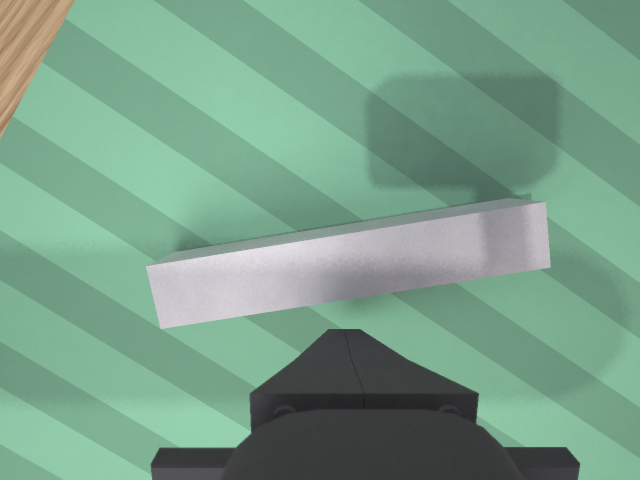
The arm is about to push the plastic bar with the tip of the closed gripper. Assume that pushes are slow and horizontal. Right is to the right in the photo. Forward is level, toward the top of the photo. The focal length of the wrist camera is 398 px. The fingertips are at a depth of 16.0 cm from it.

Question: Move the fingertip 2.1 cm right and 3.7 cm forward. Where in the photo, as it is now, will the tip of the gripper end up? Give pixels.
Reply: (399, 243)

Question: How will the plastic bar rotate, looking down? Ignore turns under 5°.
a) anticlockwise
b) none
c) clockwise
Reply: a

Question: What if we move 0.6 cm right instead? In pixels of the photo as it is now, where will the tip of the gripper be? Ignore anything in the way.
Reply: (358, 335)
